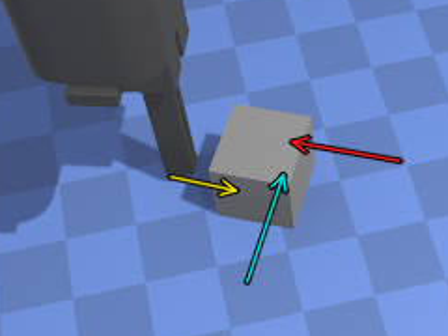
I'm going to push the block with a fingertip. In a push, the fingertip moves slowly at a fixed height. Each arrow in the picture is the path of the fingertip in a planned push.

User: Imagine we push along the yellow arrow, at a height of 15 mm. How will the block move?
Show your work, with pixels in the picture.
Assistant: The push goes from (170, 176) to (235, 190).
In the picture, it goes mostly right.
The center of mass is at (264, 166).
The push's line passes below the center of mass.
Pushing right, below the center of mass, turns it counterclockwise.
Answer: It slides, and turns counterclockwise by about 25° (seen from above).
